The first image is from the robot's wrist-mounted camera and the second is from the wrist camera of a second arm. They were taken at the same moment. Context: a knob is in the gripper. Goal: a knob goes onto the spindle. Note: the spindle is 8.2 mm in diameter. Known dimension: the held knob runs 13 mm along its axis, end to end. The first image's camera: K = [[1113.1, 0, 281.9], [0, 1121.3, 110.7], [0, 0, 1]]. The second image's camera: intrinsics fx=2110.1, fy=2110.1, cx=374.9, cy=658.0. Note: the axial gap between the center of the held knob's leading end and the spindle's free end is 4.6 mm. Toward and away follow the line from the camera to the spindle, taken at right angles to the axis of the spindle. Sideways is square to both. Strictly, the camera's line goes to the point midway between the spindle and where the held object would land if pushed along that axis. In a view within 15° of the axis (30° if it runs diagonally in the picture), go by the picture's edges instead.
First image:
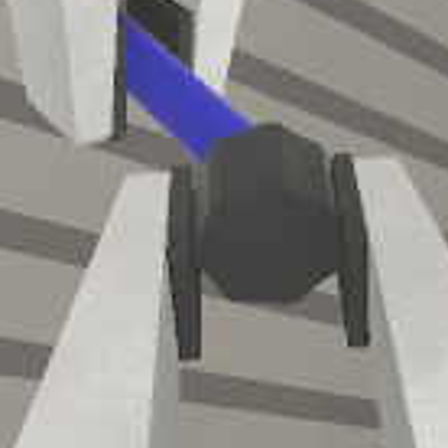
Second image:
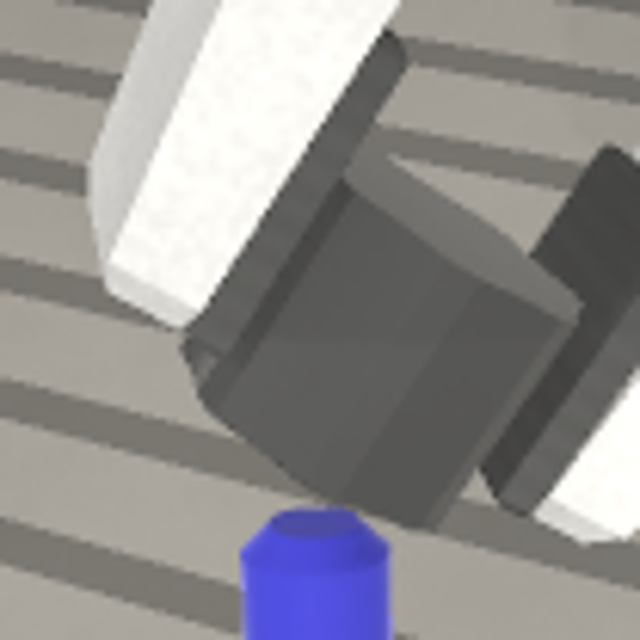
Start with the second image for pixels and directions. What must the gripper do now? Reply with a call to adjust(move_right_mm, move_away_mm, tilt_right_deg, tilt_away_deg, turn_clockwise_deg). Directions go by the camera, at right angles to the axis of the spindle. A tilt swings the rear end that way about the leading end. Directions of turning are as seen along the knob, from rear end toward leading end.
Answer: adjust(-0.1, -0.1, -34, 2, 0)
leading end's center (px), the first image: (264, 180)
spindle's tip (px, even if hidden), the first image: (243, 160)
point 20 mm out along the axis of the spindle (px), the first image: (343, 251)
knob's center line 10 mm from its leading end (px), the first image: (267, 229)
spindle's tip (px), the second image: (314, 521)
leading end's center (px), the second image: (312, 439)
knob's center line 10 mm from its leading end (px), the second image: (414, 282)
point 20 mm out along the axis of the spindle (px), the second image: (300, 147)
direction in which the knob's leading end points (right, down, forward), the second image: [-0.53, 0.77, 0.34]
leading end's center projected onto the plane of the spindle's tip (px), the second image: (315, 521)
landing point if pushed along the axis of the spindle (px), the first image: (243, 161)
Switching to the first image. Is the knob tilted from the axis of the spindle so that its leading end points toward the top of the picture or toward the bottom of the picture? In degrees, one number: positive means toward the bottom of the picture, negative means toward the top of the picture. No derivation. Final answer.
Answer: -23
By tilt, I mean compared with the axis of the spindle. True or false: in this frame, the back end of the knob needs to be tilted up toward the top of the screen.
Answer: True
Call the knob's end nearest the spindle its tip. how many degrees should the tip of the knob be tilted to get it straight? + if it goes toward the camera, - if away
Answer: +26°
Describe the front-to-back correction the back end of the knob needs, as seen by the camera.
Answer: Leaning away from the camera
